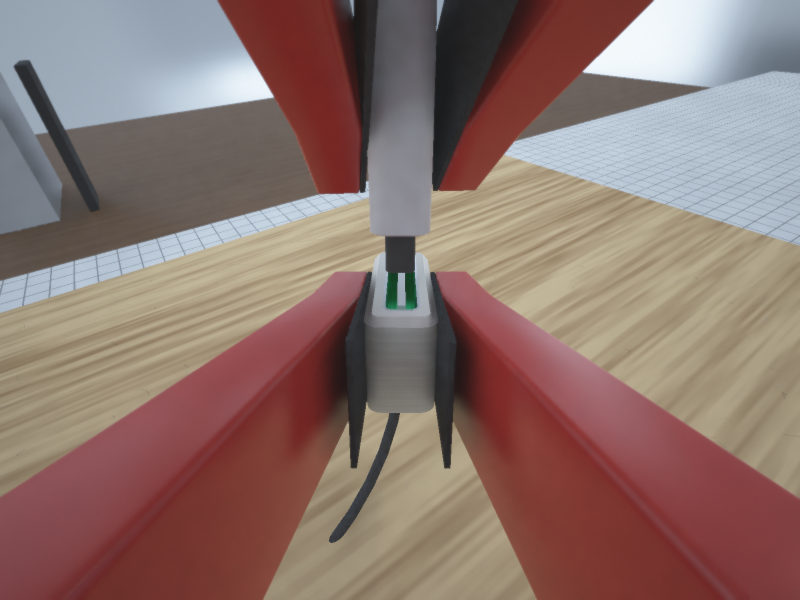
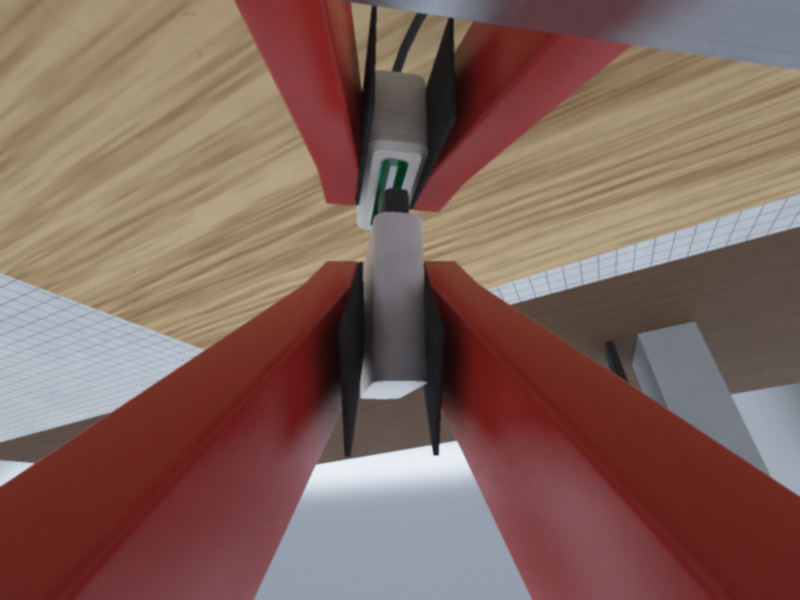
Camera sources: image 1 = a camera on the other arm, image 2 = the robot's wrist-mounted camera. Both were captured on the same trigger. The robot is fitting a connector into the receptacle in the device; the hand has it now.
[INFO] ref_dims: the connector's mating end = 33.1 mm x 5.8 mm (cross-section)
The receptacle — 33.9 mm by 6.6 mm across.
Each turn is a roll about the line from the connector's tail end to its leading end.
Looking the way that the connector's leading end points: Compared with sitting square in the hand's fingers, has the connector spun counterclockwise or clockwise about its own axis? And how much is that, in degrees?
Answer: Clockwise, 8°
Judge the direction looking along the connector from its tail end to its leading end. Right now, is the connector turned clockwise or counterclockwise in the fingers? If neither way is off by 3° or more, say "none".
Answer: Clockwise
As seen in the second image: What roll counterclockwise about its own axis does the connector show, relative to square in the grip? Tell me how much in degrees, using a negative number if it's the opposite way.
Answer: -8
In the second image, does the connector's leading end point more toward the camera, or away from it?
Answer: Away
